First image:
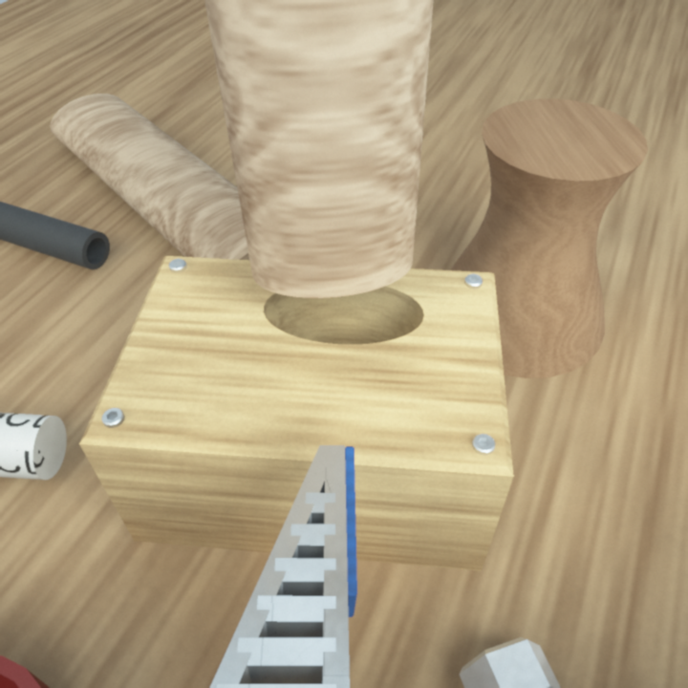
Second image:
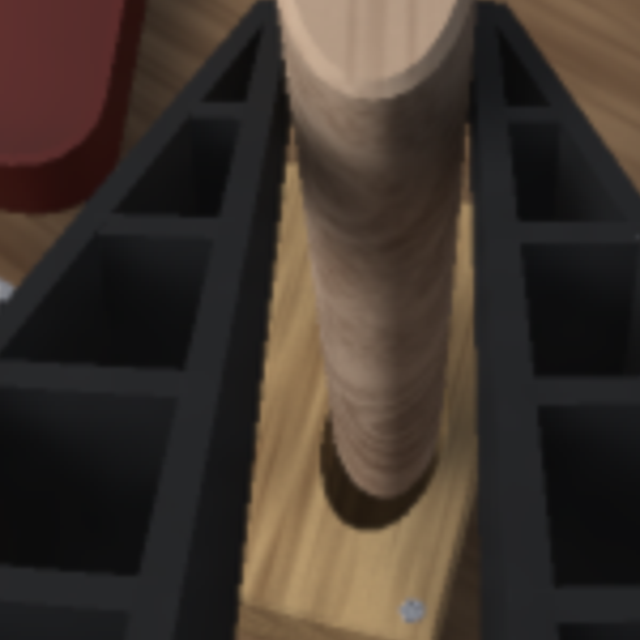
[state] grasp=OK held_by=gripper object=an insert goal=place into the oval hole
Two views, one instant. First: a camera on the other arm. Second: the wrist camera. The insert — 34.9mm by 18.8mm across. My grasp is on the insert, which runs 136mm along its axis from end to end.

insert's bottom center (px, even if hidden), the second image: [387, 400]
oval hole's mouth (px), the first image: [343, 310]
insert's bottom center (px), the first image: [333, 270]
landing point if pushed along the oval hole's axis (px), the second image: [385, 420]
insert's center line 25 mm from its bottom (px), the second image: [386, 350]
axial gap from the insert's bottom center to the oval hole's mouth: 12 mm

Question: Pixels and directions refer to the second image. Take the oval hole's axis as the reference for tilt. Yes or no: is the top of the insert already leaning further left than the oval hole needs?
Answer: yes
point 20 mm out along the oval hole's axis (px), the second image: [387, 397]

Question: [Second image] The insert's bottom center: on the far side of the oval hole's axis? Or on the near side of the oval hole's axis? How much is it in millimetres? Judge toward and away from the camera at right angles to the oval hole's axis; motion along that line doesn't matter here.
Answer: 2 mm to the far side

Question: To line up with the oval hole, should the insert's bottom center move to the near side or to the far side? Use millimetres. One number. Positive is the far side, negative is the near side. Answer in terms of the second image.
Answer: -2
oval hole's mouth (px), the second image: [385, 431]
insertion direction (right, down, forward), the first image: [0.01, 0.68, 0.73]
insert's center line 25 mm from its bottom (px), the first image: [328, 172]

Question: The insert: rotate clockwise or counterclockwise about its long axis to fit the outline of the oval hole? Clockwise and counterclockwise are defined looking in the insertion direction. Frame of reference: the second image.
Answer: clockwise

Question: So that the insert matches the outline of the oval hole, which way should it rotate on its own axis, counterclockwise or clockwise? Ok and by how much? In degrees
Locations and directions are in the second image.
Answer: 12.5° clockwise
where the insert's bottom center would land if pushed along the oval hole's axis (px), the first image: [334, 311]

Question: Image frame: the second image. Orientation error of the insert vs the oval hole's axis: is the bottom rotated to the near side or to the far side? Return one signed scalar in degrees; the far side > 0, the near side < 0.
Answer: -0.4

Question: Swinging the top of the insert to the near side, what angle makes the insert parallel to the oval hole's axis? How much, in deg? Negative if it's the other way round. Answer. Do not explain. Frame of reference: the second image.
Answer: 0.4
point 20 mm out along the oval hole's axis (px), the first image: [341, 242]

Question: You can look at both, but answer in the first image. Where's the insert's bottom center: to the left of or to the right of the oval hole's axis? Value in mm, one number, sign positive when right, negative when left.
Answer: -2

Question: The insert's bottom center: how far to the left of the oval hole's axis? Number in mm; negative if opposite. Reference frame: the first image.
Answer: 2

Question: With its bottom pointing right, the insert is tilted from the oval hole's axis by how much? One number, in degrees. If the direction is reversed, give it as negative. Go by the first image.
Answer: 0.3
